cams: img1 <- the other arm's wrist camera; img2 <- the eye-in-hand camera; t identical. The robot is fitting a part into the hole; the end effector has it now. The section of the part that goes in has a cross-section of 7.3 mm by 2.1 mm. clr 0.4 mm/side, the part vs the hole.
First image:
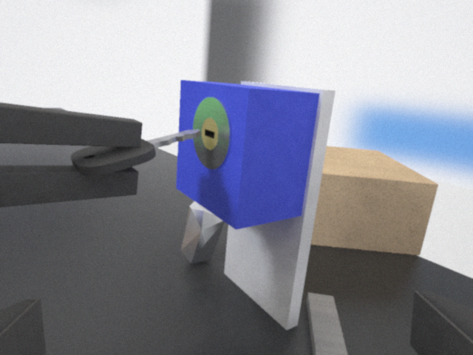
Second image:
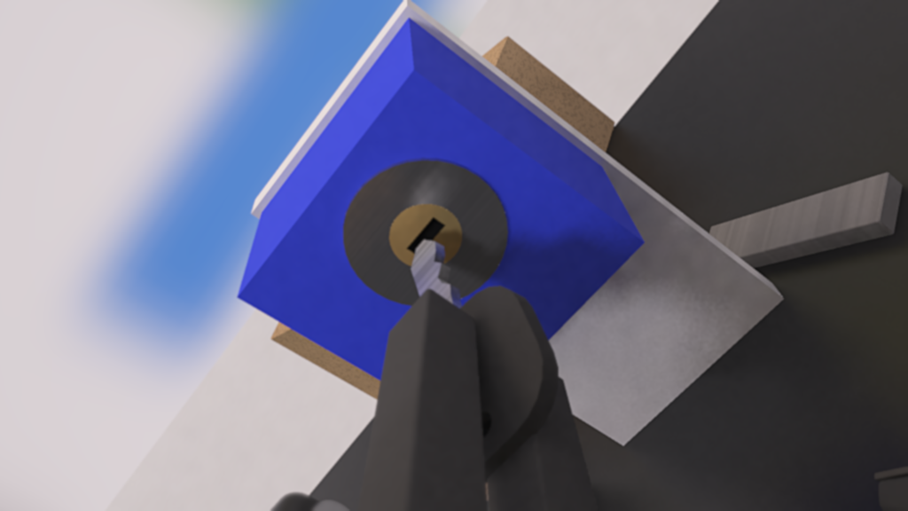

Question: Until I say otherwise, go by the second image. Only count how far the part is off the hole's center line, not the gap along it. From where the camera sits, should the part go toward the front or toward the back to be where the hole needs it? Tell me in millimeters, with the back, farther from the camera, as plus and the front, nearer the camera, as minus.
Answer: +0.8 mm
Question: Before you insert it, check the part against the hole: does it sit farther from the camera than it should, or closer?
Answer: Closer
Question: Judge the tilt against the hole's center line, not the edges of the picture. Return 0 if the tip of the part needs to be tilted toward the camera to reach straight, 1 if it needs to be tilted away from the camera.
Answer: 1
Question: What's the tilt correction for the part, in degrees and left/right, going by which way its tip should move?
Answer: 9° right
